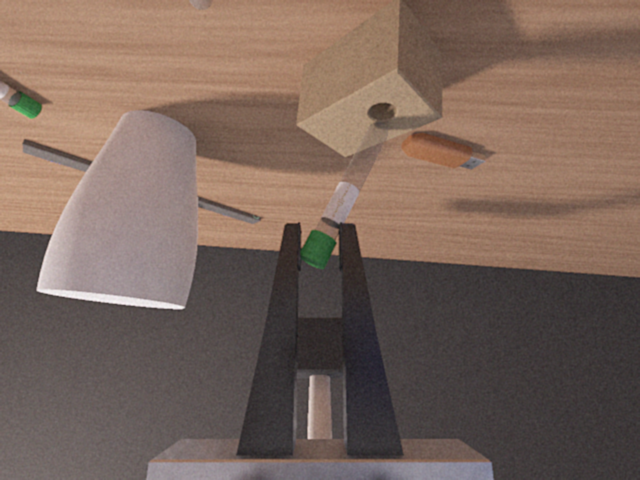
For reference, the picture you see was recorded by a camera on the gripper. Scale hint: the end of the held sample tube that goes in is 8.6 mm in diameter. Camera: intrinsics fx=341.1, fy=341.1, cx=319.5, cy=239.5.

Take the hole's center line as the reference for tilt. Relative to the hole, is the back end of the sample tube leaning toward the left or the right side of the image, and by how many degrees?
Toward the left side, 21 degrees
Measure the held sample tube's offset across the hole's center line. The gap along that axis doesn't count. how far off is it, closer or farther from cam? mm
farther, 7.1 mm
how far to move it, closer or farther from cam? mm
closer, 7.1 mm
